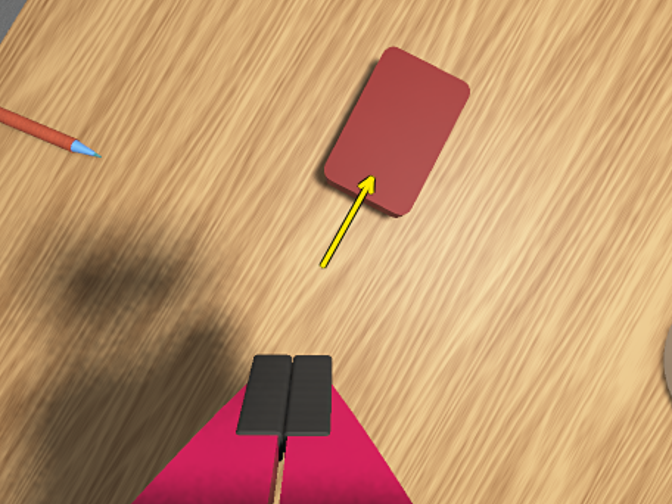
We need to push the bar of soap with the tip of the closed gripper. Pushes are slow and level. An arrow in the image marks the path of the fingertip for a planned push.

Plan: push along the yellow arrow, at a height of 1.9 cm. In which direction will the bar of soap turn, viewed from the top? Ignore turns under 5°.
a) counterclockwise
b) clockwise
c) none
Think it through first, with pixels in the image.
The push goes from (323, 265) to (371, 178).
In the image, it goes mostly up.
The center of mass is at (394, 135).
The push's line passes through the center of mass.
Pushing up, through the center of mass, slides it with almost no turn.
Answer: c
